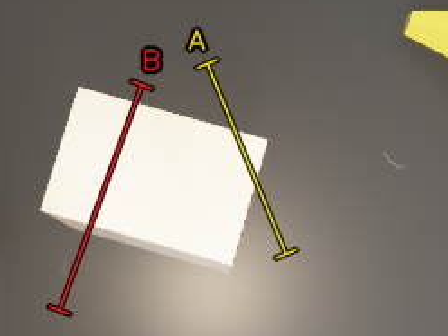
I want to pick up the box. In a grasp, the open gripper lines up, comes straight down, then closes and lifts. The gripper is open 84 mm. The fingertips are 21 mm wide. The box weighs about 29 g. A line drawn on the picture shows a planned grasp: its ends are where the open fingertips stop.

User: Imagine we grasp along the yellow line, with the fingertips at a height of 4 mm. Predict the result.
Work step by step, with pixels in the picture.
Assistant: Open fingertips: (207, 63) and (285, 253)
Way in: clear.
The fingers overlap it by 37 mm from their tips.
They meet a corner or a slope.
That's too steep for friction to hold.
Answer: It slips out as the fingers close.
